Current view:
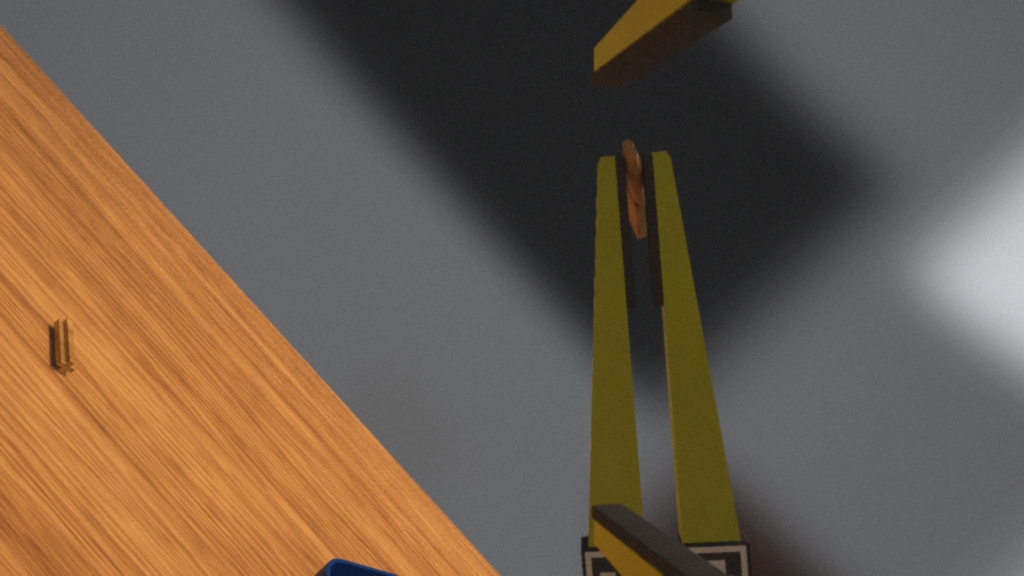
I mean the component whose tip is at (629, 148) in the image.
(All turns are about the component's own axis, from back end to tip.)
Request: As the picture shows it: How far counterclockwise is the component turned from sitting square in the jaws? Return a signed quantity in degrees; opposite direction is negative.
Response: 15
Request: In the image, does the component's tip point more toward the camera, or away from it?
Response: Toward
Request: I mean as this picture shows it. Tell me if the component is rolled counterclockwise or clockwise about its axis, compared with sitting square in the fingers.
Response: Counterclockwise
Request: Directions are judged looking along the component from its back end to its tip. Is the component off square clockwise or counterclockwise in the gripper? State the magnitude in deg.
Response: Clockwise, 15°
